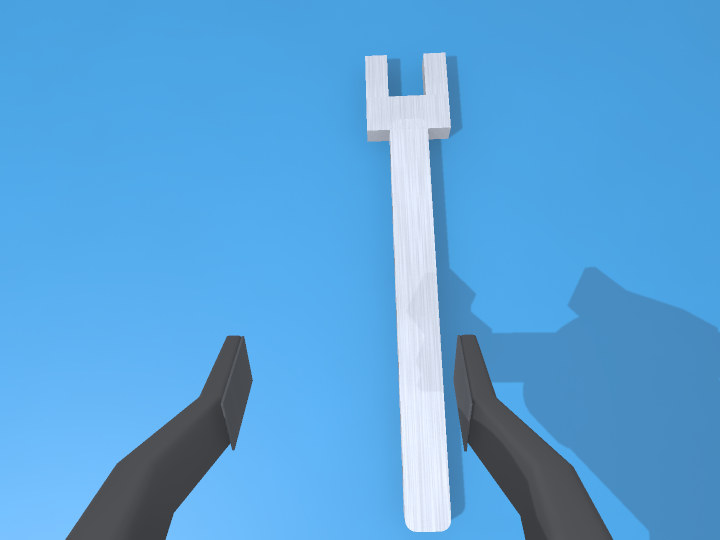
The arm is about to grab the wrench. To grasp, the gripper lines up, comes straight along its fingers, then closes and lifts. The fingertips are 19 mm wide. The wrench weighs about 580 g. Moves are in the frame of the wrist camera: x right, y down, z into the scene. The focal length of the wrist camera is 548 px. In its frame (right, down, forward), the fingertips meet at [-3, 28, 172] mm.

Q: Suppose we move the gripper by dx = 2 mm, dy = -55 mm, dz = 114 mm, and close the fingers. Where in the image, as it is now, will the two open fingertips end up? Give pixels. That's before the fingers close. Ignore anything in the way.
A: [297, 217] and [421, 216]

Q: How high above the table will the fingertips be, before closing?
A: 15 mm

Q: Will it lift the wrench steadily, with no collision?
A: No
